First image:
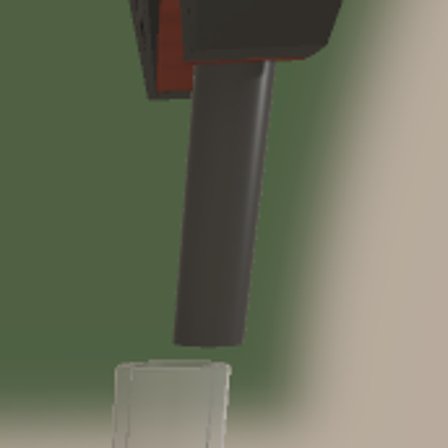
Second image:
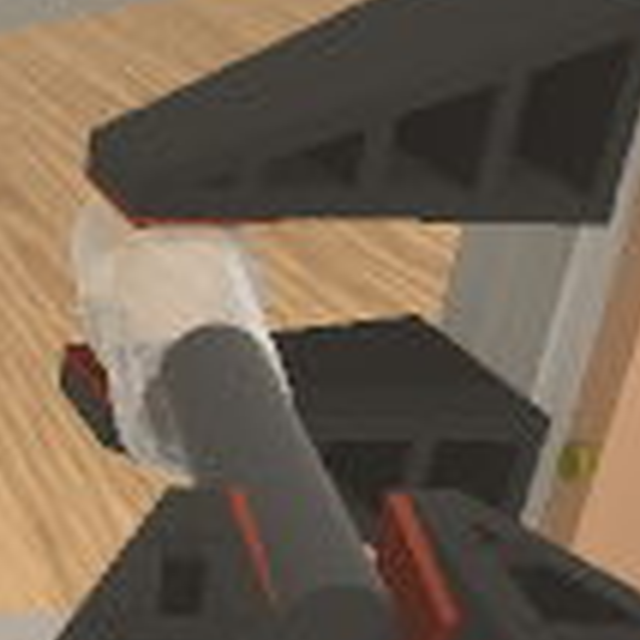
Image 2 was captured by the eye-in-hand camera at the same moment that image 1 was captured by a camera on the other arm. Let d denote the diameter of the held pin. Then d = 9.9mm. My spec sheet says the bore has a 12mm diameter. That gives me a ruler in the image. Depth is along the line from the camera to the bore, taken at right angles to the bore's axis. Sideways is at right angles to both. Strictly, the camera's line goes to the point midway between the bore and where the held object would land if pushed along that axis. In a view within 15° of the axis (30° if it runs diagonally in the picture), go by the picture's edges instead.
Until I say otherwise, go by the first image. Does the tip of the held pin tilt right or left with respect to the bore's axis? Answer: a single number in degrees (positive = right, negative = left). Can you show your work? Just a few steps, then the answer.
Tip at [207, 343]
30 mm back along its center line: [230, 103]
If it were straight, that would be at [226, 106]
The difference has a component of 4.3 px right
At about 8.17 px/mm, that's 4.3 / 8.17 = 0.5 mm
Its tail end leans asin(0.5 / 30) = 1° that way, so its tip points left
=> -1

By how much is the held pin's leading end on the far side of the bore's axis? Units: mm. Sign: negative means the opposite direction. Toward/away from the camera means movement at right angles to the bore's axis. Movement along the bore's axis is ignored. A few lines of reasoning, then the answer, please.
The first image: tip at [207, 343], bore at [171, 364]
The second image: tip at [211, 374], bore at [202, 410]
Let g be the gap along the axis, d the offset away from the first image's camera, and s the offset to the right in the first image
s ≈ 4.8 mm
In the first image it looks 2.9 mm out along the axis: 1.0 g + 0.07 d = 2.9
In the second image it looks 1.6 mm across the axis (right is positive): -0.79 d + 0.61 s = 1.6
Solving: g = 2.8 mm, d = 1.7 mm
=> +1.7

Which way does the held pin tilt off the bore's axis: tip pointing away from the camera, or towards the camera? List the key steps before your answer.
If it were straight, the held pin would be seen about 87° from end-on
It's seen about 84° from end-on
Its tail end leans 87 - 84 = 3° towards the camera, so its tip points away from the camera
=> Away
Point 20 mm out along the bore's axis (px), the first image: [181, 214]
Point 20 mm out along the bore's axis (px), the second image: [233, 518]
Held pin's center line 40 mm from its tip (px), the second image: [320, 621]
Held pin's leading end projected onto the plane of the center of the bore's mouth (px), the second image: [207, 360]
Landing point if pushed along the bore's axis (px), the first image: [206, 363]

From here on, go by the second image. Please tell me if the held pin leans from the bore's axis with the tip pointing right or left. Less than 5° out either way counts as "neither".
neither

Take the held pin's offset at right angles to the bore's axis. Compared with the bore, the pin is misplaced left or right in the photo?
Right

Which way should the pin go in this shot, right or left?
It should go left.
